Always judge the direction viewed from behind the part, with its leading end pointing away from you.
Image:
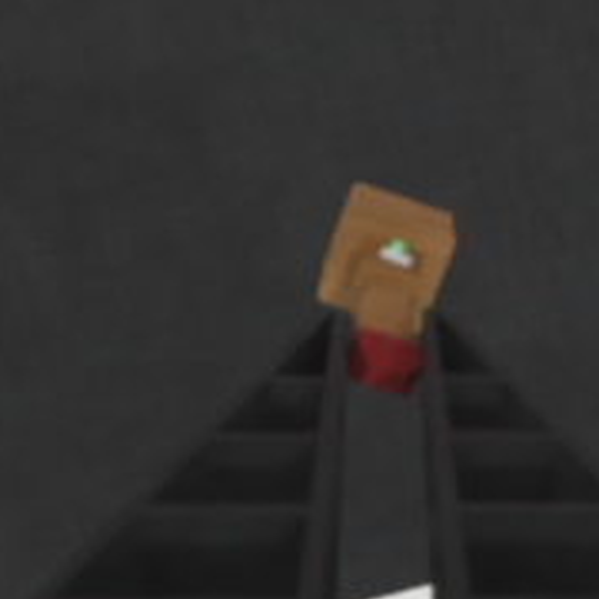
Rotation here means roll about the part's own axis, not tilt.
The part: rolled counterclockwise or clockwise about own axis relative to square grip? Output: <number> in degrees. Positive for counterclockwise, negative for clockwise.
-20
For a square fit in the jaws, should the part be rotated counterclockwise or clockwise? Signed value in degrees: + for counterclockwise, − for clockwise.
20
